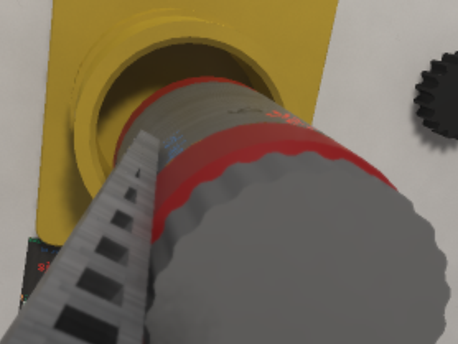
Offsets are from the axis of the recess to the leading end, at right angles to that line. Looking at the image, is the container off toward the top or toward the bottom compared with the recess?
It's off toward the bottom of the image.

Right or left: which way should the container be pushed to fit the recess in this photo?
It should be pushed to the left.
